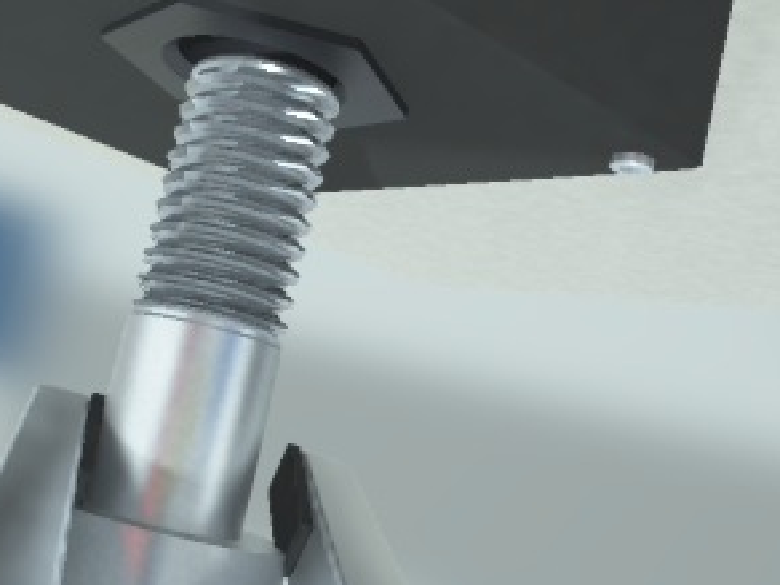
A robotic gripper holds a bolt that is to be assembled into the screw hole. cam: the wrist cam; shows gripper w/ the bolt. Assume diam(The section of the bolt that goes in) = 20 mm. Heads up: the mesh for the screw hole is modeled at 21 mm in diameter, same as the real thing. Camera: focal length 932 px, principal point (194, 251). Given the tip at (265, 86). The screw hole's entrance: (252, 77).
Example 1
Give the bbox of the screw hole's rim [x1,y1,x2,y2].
[174, 41, 333, 108]
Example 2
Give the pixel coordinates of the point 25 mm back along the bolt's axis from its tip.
(219, 273)
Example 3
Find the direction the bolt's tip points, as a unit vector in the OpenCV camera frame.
[0.24, -0.95, 0.18]
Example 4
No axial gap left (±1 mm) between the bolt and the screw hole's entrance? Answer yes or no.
Yes
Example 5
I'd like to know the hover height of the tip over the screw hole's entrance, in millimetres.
0.6
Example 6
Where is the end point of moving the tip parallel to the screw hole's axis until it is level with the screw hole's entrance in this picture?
(266, 81)
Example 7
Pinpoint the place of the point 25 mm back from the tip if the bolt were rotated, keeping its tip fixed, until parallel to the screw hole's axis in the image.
(215, 273)
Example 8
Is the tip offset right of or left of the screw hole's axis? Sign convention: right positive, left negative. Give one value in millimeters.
1.8
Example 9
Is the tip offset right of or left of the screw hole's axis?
Right
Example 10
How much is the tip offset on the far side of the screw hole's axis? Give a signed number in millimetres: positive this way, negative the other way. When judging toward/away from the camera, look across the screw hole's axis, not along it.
0.3
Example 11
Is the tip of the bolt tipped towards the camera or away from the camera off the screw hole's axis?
Away
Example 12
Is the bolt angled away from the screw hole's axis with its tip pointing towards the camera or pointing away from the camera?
Away
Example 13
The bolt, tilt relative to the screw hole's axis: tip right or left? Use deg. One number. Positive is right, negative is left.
-1
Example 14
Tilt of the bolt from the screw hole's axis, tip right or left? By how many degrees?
1 degree left
